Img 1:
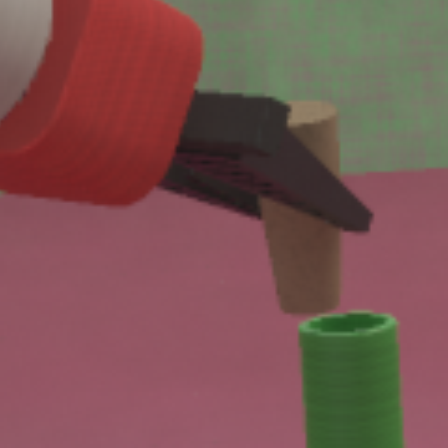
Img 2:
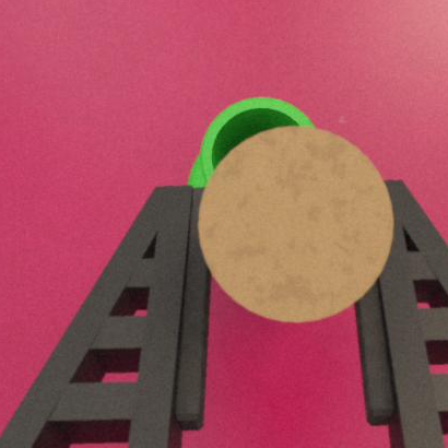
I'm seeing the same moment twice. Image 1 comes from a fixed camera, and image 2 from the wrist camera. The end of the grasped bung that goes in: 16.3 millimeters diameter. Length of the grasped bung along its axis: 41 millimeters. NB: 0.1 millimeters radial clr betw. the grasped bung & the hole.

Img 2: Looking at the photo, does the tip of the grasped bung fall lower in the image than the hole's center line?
yes

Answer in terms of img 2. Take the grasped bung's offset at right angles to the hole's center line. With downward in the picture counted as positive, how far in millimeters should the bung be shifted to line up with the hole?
-11 mm

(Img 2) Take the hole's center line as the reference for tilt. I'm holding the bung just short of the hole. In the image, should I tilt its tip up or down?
Down

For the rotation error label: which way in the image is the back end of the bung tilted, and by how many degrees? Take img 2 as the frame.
Right, 5°

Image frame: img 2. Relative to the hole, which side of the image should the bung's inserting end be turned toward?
Right
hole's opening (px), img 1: [347, 322]
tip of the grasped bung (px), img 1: [310, 305]
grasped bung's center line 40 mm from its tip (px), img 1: [293, 115]
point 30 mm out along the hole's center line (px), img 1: [338, 179]
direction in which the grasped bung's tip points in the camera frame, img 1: [0.05, 0.95, 0.32]
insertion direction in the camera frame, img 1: [0.04, 0.98, 0.19]
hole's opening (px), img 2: [261, 156]
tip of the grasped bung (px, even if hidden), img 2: [268, 220]
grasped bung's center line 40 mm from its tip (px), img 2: [296, 223]
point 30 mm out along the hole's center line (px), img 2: [253, 104]
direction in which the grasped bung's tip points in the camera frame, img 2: [-0.08, 0.05, 1.00]
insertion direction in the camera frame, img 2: [0.01, 0.16, 0.99]
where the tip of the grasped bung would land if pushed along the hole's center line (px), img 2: [269, 224]
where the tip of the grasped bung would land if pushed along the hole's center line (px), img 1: [312, 334]

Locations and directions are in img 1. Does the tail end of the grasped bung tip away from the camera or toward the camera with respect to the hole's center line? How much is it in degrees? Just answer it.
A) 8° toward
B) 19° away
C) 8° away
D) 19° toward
A

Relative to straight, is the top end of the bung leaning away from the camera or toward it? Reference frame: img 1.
It leans 8 degrees toward the camera.

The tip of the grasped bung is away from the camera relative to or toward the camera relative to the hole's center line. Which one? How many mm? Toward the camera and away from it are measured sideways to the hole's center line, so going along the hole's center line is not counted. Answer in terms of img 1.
toward, 9 mm

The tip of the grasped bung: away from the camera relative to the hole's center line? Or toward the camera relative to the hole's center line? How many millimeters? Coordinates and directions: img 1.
toward, 9 mm
